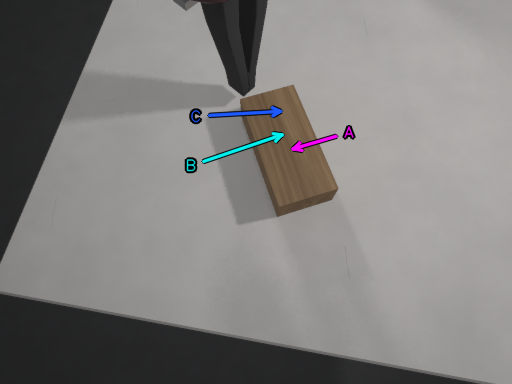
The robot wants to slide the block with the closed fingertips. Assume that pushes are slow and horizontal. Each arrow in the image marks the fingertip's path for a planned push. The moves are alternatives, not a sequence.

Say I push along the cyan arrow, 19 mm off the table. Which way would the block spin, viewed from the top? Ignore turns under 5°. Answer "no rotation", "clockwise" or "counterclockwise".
clockwise

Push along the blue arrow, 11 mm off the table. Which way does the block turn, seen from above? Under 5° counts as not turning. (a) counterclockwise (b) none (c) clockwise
c
